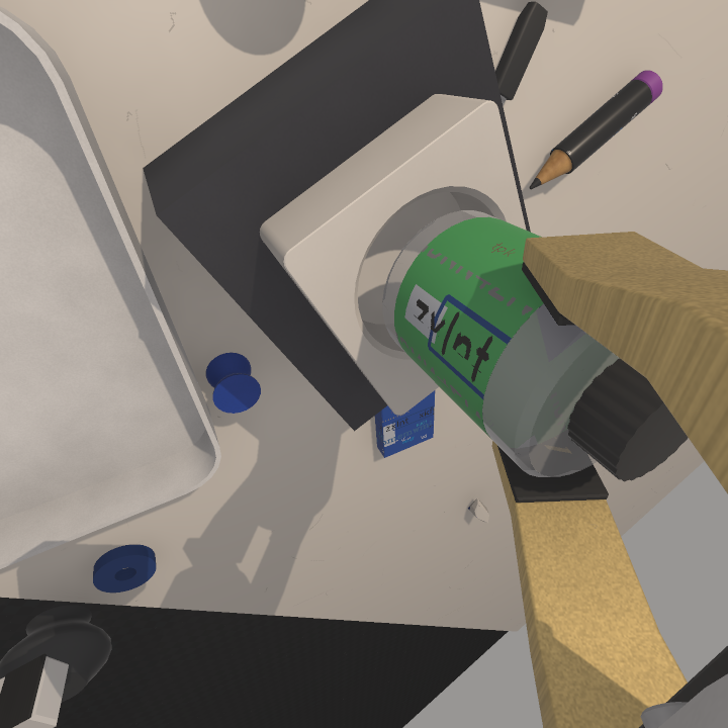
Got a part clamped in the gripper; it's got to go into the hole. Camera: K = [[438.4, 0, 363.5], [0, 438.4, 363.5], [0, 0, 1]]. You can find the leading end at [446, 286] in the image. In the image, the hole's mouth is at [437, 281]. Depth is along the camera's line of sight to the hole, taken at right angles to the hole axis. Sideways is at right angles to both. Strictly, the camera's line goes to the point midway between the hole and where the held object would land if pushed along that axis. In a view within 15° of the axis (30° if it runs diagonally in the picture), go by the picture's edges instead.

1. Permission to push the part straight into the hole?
Yes. It's lined up and straight, so push it straight in.

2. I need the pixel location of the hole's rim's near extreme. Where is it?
[378, 241]

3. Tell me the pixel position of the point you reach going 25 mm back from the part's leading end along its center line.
[497, 321]

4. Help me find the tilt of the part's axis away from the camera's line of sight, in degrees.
43.4°

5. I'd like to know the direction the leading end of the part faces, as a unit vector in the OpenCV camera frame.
[-0.43, -0.52, 0.74]

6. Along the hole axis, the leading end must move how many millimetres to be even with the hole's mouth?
4 mm

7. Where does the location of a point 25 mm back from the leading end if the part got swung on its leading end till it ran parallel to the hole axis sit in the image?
[497, 321]

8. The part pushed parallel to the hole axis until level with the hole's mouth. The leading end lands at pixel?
[439, 281]

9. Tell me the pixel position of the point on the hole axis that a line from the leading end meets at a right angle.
[444, 287]
